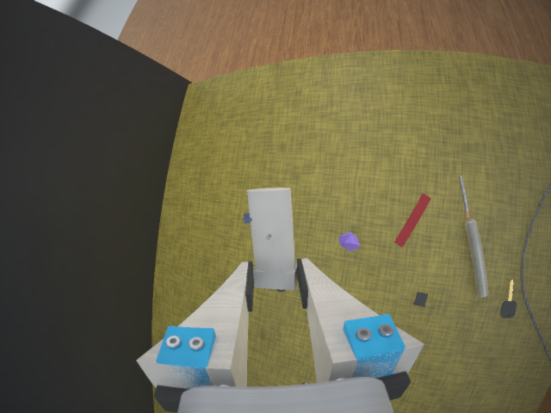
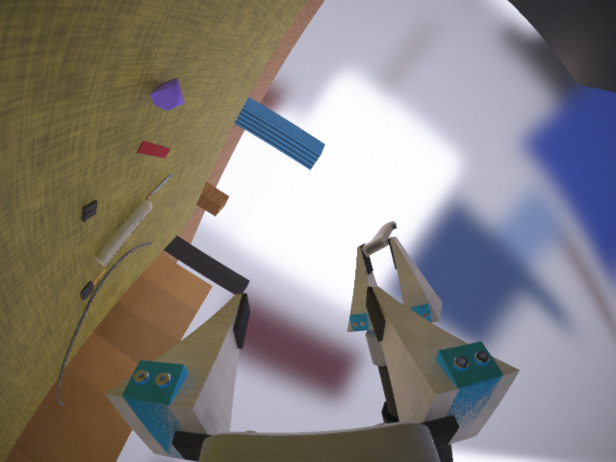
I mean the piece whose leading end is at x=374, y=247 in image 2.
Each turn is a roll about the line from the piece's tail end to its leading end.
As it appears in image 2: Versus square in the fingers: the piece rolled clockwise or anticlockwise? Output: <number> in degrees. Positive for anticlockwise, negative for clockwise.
15
